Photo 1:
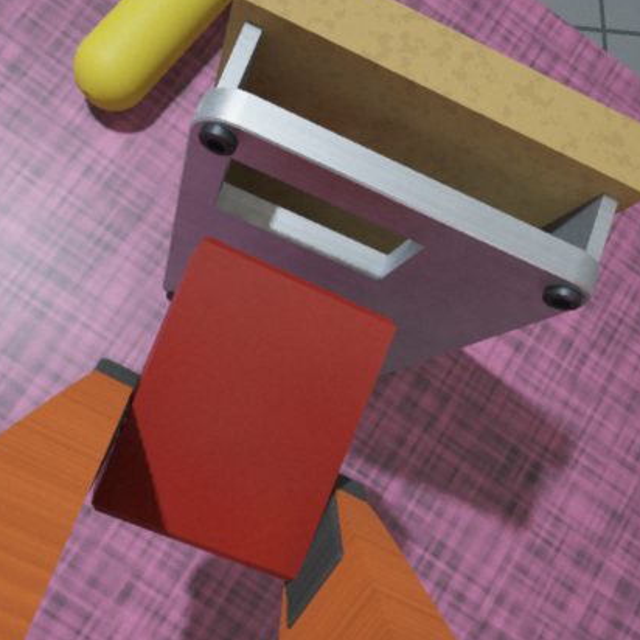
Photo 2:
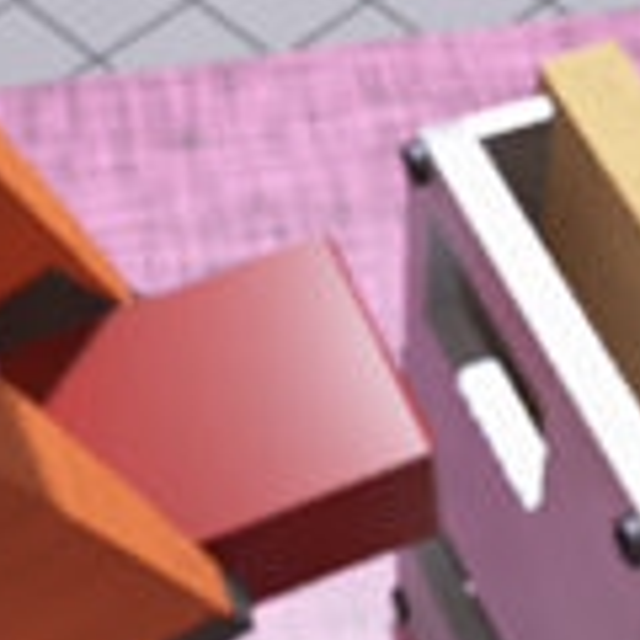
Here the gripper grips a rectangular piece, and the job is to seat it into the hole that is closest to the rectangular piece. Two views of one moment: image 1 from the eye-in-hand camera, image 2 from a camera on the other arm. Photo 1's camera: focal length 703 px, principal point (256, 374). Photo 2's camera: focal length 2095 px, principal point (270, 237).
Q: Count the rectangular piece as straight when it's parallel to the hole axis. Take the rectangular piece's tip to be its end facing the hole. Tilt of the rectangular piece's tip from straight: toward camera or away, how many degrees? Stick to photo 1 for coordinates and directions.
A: Toward, 6.6°
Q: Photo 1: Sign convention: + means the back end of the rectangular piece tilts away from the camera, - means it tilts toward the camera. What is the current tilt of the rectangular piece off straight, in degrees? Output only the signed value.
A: +6.6
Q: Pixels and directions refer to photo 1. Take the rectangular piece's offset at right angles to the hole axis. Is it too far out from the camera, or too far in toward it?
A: Too far in toward the camera, 2.0 mm.
